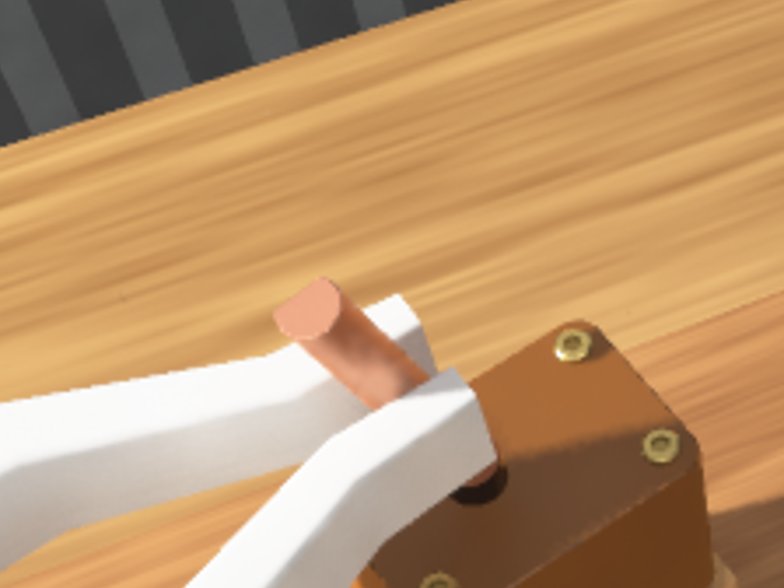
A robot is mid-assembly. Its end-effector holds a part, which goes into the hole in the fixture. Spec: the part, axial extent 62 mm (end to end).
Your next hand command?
Swing the part's back end 13 degrees to the right and 10 degrees away from the viewer, pivoting on its tip. Turn it 2 degrees anticlockwise, as seen from its back end. Shift the part 2 mm away from the viewer. Then push it straight in.
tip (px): (472, 458)
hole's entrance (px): (476, 478)
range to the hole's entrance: 34.0 cm
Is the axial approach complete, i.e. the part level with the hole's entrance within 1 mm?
no
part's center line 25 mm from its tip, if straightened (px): (445, 364)
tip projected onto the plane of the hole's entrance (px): (480, 486)
